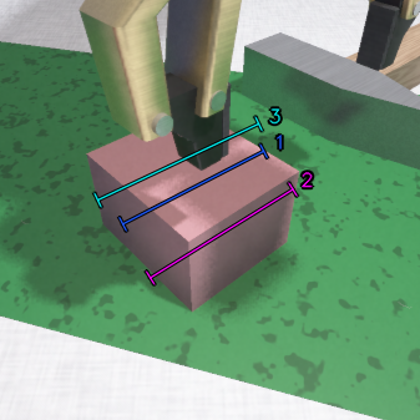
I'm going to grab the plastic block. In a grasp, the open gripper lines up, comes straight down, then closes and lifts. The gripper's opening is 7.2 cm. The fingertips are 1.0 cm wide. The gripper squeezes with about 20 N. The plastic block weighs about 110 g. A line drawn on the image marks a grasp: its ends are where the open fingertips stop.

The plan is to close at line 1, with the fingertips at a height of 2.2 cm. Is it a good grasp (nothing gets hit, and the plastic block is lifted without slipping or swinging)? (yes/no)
yes
